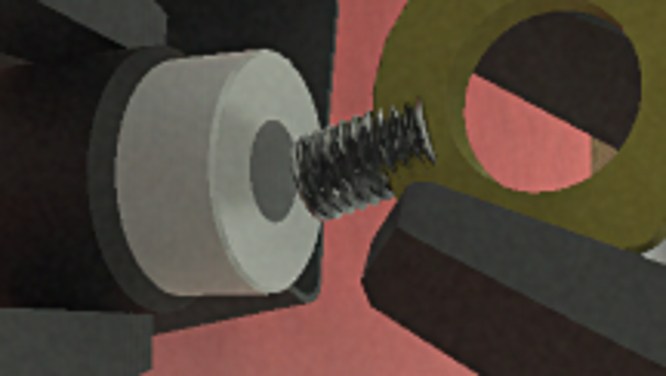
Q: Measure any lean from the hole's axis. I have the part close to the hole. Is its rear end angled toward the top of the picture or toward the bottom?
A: Top
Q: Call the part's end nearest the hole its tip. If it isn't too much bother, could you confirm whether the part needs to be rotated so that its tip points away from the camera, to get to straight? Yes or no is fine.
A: Yes
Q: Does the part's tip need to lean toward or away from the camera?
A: It needs to lean away from the camera.
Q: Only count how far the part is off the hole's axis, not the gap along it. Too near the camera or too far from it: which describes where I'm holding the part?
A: Too far from it.
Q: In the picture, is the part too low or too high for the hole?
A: It's too low in the picture.
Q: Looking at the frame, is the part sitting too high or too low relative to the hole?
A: Too low
